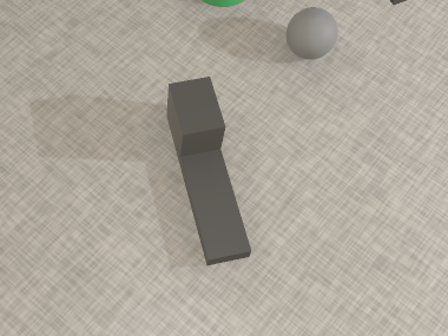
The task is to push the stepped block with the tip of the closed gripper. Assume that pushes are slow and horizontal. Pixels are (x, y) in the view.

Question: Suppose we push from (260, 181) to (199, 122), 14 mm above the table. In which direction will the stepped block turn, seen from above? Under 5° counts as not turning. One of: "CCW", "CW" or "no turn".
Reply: CCW
